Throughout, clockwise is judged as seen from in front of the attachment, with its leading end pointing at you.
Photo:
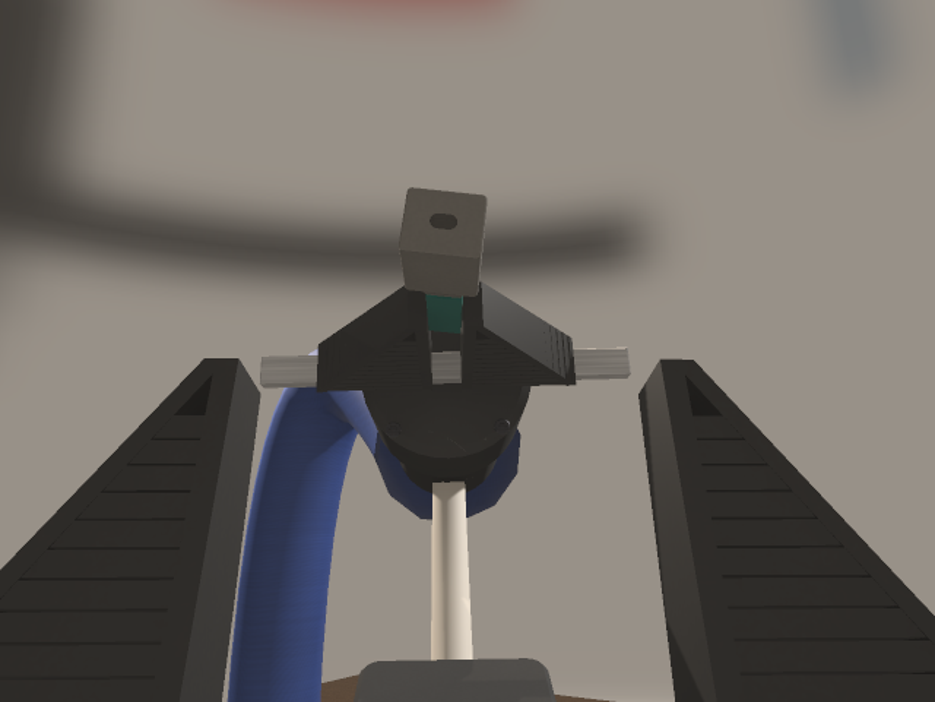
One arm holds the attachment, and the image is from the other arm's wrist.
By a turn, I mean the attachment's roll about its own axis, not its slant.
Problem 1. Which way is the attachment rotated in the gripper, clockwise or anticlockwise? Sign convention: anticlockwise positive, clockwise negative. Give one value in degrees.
-8
